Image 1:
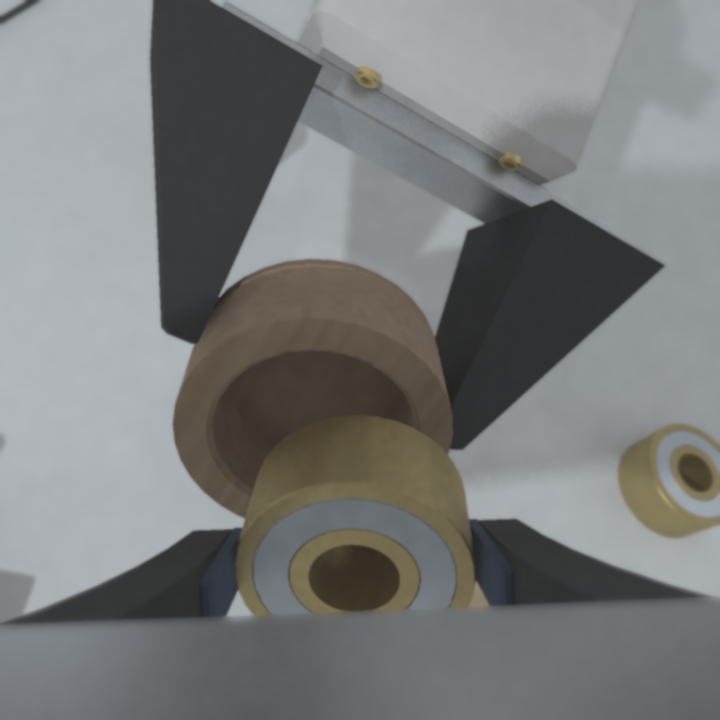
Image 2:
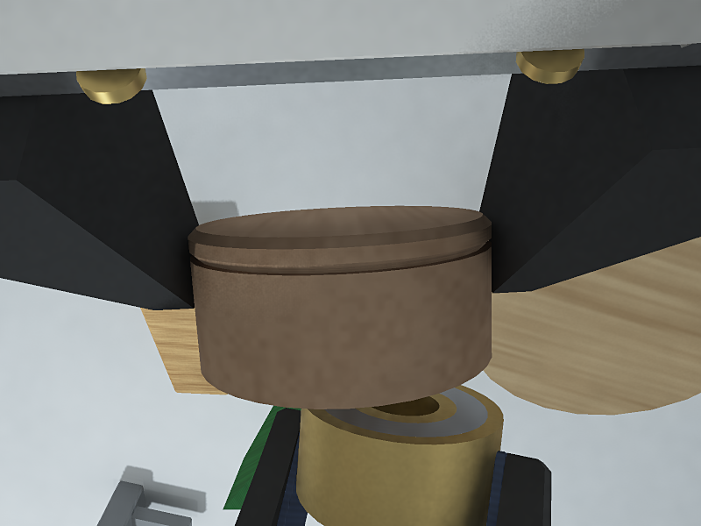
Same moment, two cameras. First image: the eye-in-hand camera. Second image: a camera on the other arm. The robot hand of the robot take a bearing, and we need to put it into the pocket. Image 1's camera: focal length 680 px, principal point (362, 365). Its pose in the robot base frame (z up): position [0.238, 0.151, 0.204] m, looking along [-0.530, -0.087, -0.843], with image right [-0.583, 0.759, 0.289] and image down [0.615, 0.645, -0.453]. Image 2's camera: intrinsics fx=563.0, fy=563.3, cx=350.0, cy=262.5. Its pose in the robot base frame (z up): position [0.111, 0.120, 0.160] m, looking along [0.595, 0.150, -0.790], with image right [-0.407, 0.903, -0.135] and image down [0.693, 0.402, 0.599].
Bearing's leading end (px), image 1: (359, 504)
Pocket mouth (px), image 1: (314, 438)
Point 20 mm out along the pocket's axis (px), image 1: (311, 518)
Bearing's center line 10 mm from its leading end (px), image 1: (356, 543)
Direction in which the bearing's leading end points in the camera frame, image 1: [0.04, -0.47, 0.88]
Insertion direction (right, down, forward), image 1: [-0.03, -0.57, 0.82]
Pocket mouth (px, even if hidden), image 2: (346, 348)
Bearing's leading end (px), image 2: (401, 401)
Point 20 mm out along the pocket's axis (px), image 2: (351, 448)
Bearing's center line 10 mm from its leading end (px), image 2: (397, 451)
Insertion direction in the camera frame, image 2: [-0.05, -0.98, -0.17]
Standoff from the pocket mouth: 11.5 mm
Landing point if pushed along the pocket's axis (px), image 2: (399, 343)
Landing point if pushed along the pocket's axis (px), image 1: (357, 460)
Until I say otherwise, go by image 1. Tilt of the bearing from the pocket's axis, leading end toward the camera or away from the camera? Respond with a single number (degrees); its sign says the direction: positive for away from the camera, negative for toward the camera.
6.5
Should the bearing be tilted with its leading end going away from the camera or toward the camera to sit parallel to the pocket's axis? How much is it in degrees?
Toward, 6.5 deg
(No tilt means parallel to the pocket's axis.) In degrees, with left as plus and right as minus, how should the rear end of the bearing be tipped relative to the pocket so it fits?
-4.5°
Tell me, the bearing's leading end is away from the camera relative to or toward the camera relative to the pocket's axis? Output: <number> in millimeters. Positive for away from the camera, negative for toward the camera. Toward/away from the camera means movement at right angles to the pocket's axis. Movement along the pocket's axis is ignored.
5.7
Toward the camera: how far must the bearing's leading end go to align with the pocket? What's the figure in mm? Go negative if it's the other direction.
5.7
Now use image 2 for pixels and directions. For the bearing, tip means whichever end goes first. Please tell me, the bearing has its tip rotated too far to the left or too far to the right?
Too far to the right.
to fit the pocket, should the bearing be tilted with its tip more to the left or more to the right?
left
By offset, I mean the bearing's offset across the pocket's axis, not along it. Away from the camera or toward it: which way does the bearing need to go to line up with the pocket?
toward
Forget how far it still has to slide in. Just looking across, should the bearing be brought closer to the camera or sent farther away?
closer
